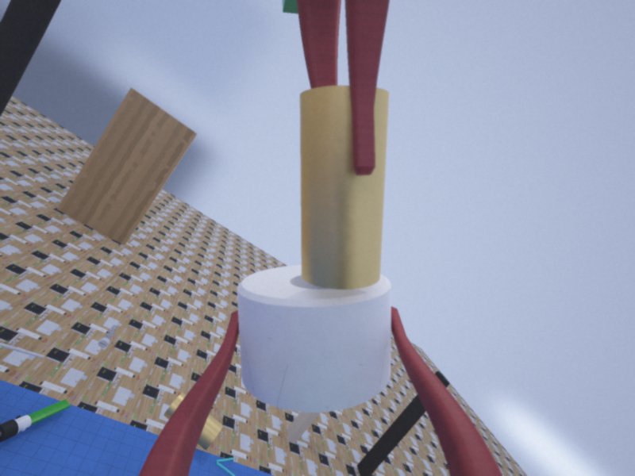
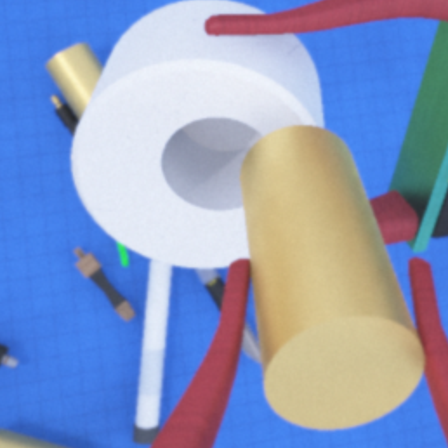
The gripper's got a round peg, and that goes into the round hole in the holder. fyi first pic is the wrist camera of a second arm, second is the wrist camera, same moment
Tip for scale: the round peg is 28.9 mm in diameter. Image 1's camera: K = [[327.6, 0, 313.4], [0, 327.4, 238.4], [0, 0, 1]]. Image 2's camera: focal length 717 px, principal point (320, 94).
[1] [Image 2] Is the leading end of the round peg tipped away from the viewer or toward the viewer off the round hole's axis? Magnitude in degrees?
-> 1° away
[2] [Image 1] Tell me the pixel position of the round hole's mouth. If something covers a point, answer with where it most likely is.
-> (323, 280)
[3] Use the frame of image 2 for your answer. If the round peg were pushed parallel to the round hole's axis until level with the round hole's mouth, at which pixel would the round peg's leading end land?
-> (297, 158)
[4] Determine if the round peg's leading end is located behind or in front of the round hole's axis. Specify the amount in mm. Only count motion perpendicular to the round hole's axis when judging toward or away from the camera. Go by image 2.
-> 3.1 mm in front
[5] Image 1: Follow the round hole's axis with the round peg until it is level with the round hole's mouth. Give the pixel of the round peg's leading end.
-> (340, 292)
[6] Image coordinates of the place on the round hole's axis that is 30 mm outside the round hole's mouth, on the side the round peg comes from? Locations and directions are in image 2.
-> (208, 243)
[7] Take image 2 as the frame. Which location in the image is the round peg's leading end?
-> (297, 173)
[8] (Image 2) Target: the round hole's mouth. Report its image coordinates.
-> (218, 165)
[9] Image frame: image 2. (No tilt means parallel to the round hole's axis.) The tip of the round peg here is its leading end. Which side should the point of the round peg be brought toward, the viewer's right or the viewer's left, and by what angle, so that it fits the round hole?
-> The viewer's right, 6°
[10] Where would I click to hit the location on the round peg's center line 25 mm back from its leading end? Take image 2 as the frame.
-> (313, 239)
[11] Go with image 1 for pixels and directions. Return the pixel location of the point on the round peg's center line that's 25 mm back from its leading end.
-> (341, 207)
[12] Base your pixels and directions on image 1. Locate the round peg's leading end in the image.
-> (340, 274)
